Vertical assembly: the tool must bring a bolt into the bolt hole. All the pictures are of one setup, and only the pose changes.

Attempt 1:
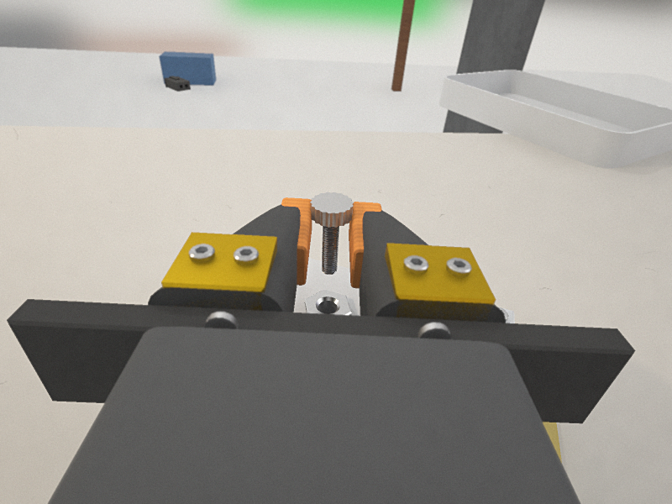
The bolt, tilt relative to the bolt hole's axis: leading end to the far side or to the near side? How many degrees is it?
0 degrees
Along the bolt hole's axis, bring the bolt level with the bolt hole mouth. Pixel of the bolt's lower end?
(327, 289)
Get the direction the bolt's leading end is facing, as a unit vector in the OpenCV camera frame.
[-0.04, 0.80, 0.60]

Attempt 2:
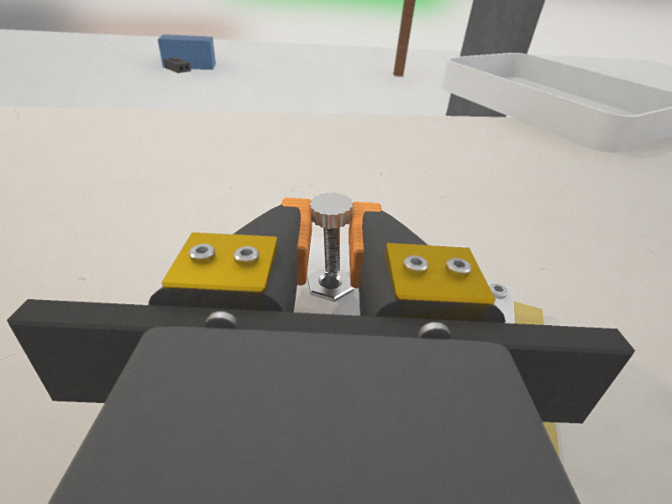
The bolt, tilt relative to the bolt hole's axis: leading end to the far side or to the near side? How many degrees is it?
0 degrees
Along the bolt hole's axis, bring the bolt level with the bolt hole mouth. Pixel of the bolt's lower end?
(331, 276)
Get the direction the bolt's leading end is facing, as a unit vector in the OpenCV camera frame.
[0.01, 0.78, 0.62]

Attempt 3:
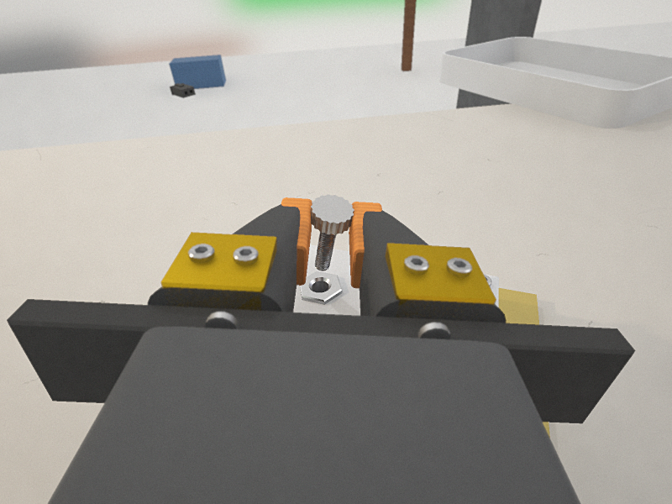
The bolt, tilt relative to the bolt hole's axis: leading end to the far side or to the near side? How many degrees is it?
10 degrees to the far side
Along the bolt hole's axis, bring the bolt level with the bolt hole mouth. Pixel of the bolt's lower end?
(323, 286)
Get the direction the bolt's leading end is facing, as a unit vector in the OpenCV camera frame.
[-0.15, 0.68, 0.72]

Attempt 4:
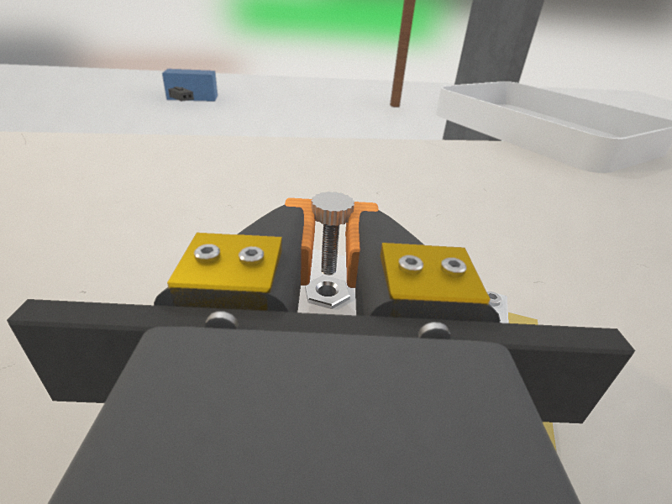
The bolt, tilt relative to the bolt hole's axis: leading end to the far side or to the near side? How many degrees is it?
0 degrees
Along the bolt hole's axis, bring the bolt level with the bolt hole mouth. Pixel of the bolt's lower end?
(327, 288)
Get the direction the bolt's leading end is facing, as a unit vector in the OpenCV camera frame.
[-0.06, 0.83, 0.56]

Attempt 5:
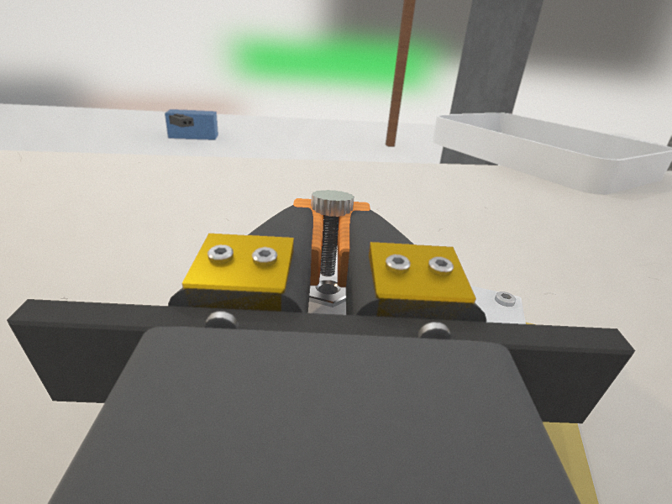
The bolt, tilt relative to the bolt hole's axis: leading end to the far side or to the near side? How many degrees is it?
6 degrees to the near side
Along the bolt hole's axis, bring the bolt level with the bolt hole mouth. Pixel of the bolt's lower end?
(326, 280)
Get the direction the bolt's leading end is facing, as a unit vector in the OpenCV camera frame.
[-0.08, 0.92, 0.38]

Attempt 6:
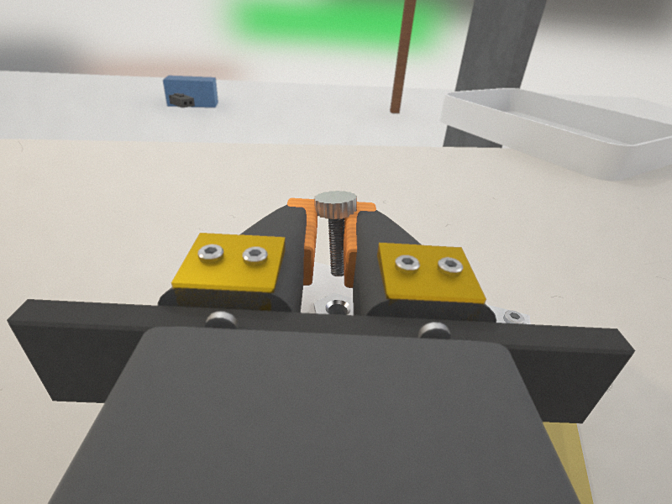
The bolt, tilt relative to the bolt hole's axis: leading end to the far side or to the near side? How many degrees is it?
8 degrees to the near side
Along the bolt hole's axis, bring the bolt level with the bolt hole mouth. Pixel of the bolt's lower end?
(337, 292)
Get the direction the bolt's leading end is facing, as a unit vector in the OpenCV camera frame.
[0.04, 0.90, 0.43]

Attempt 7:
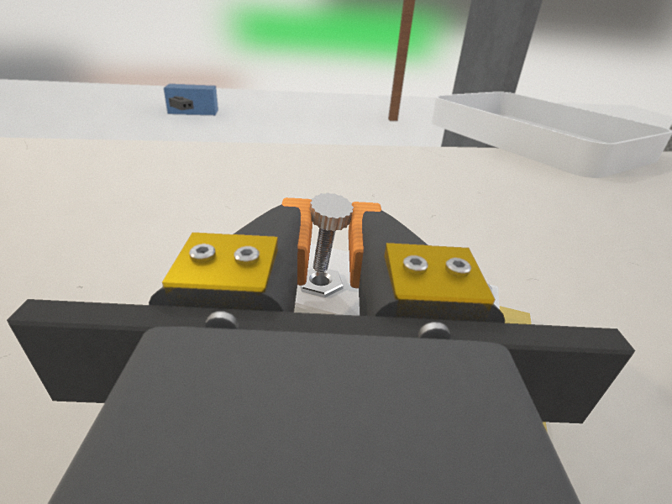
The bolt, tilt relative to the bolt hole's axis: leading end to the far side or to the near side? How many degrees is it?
9 degrees to the far side
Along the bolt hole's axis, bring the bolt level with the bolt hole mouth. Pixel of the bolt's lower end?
(319, 281)
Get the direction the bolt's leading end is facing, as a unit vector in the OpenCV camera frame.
[-0.16, 0.74, 0.65]

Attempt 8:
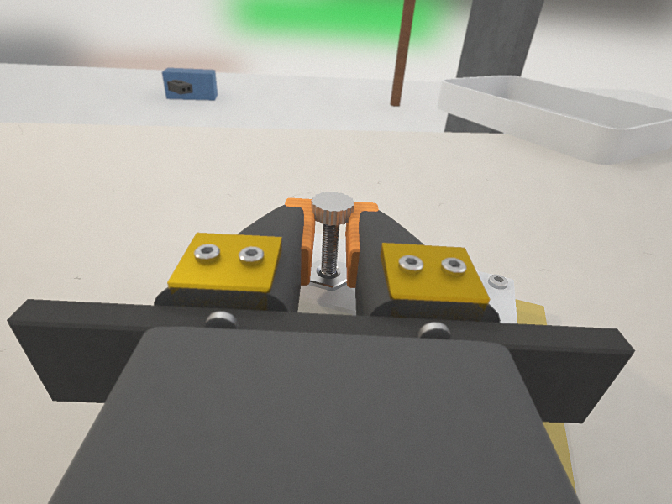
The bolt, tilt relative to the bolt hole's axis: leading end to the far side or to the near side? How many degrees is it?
0 degrees
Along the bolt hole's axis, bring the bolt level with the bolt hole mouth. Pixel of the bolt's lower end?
(328, 271)
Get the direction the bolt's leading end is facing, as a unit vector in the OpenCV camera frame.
[-0.06, 0.83, 0.56]
